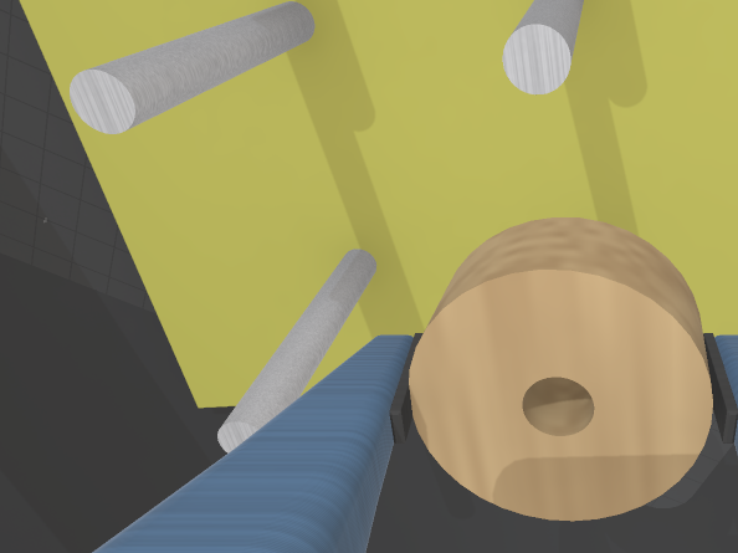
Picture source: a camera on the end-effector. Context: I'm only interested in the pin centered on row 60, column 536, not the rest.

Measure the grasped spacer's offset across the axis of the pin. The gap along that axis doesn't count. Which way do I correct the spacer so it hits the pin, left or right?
left

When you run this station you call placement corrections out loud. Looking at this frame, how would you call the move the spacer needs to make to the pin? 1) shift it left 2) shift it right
1

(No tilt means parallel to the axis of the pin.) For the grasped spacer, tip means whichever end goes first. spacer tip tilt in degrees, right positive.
2

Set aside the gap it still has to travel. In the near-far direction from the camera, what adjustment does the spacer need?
Move it nearer the camera.
